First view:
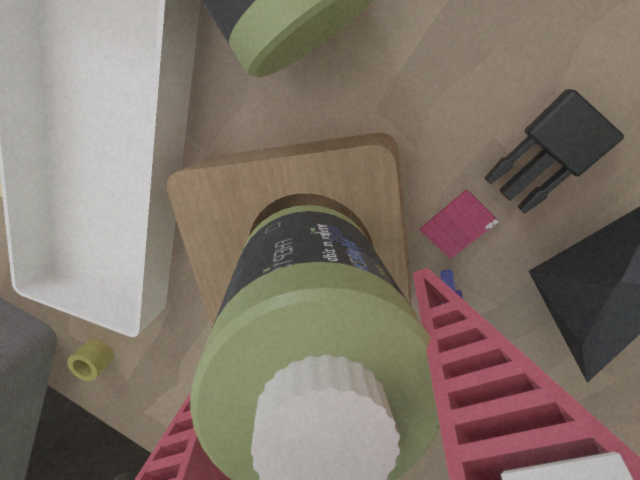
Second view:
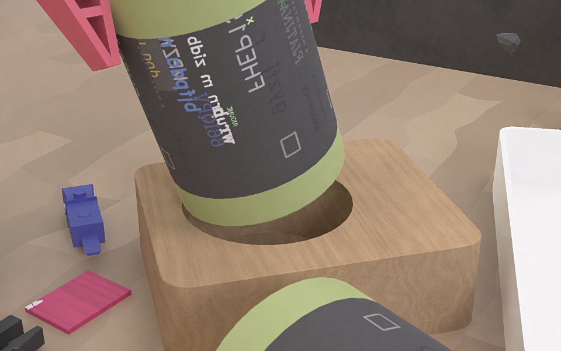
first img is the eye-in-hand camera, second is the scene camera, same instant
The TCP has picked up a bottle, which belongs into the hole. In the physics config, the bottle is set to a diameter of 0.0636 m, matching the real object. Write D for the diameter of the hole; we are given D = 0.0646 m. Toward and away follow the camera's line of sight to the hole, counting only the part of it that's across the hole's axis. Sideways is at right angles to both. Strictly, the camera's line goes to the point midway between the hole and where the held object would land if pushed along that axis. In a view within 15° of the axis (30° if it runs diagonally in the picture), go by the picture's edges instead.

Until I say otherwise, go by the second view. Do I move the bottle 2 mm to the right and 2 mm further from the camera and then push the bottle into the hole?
No. That move goes the wrong way. Swing the bottle's tail end 15 degrees to the right and 9 degrees further from the camera, pivoting on its leading end. Shift the bottle 2 mm to the right and 2 mm nearer to the camera. Then guide it straight in.
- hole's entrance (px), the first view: (309, 255)
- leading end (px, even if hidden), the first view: (307, 270)
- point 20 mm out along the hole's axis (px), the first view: (299, 275)
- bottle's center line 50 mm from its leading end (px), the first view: (312, 321)
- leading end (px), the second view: (263, 174)
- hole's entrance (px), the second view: (267, 201)
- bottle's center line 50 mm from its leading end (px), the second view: (223, 58)
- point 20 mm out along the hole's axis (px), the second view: (266, 153)
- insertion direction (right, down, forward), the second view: [0.00, 0.90, 0.45]
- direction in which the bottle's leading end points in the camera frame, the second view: [0.26, 0.78, 0.56]
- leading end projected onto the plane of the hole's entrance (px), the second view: (263, 198)
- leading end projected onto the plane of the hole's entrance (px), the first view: (312, 260)
